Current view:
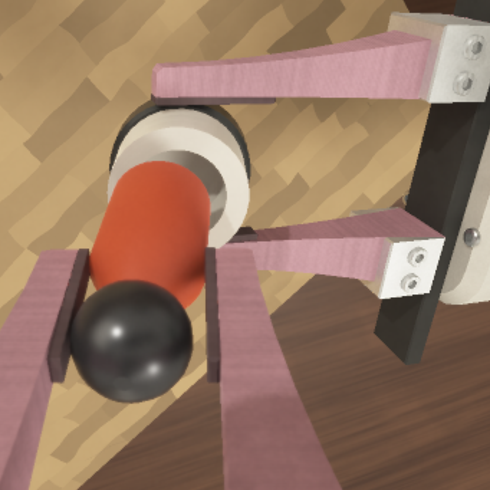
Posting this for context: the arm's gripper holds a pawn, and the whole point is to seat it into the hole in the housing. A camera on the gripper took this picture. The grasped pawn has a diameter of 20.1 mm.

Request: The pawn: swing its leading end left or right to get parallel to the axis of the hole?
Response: left

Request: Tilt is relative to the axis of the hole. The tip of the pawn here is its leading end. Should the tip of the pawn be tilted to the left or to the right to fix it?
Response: The tip should be tilted to the left.

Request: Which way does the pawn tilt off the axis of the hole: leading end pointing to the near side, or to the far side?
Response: near side

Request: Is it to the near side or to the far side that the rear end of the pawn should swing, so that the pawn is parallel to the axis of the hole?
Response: near side

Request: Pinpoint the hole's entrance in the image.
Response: (178, 197)

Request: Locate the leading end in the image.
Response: (161, 205)

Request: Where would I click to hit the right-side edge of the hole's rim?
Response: (226, 201)

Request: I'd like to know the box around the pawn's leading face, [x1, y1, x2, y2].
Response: [114, 162, 208, 245]

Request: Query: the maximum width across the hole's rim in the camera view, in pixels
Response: 97 px

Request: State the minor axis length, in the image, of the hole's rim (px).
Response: 90 px

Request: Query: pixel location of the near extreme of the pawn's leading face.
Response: (164, 162)

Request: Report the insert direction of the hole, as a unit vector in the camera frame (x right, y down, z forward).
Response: [0.02, -0.47, 0.88]

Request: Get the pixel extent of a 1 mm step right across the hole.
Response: 4.7

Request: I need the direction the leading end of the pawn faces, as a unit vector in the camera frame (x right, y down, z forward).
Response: [0.07, -0.55, 0.83]

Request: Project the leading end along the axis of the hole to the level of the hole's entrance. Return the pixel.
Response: (162, 195)
